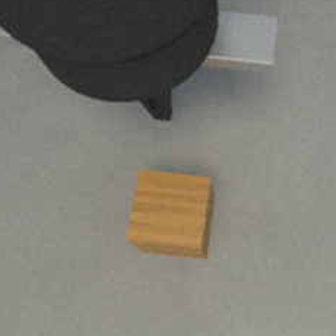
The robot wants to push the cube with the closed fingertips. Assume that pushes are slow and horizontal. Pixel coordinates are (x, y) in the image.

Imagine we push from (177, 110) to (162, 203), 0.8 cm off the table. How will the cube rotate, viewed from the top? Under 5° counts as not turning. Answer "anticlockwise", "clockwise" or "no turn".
anticlockwise
